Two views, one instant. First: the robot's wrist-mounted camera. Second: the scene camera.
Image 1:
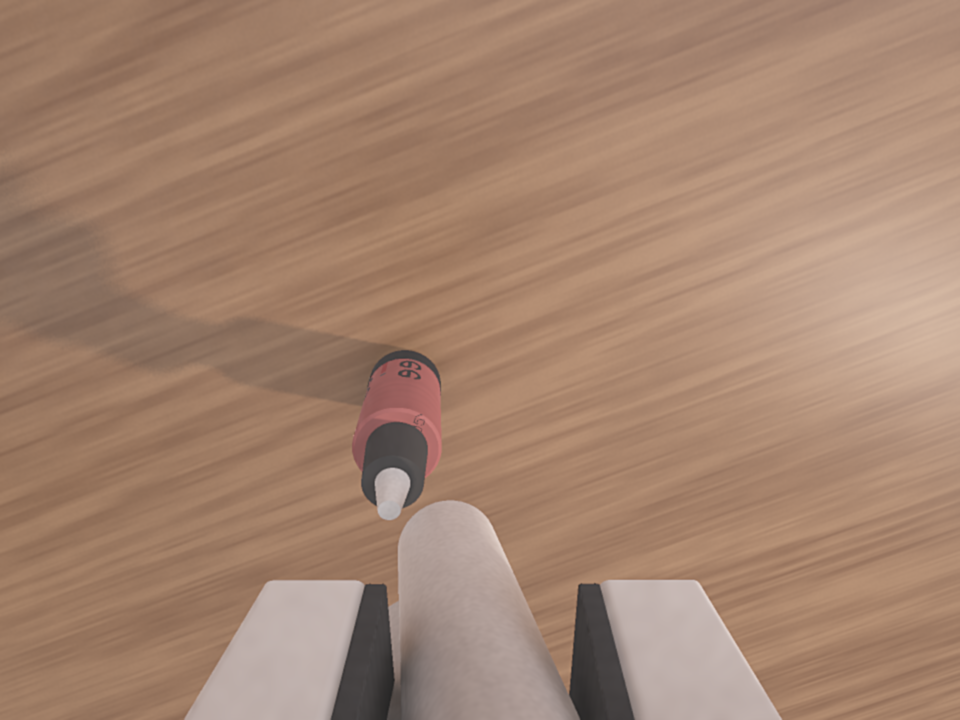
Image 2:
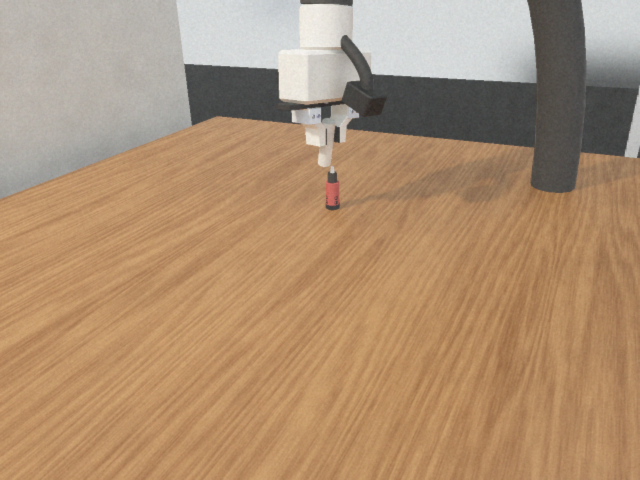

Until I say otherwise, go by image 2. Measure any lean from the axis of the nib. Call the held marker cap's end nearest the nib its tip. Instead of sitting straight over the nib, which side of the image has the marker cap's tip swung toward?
Left
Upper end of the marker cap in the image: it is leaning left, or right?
right
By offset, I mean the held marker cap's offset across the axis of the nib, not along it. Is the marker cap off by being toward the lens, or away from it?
Toward the lens, 3.3 mm.
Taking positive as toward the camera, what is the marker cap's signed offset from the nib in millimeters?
+3.3 mm
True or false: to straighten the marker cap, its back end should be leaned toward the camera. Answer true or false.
false
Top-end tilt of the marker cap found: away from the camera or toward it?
The top end is tilted 14° toward the camera.
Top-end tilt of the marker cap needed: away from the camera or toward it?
The top end needs tilting 14° away from the camera.
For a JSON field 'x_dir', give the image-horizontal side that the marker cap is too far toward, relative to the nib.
left
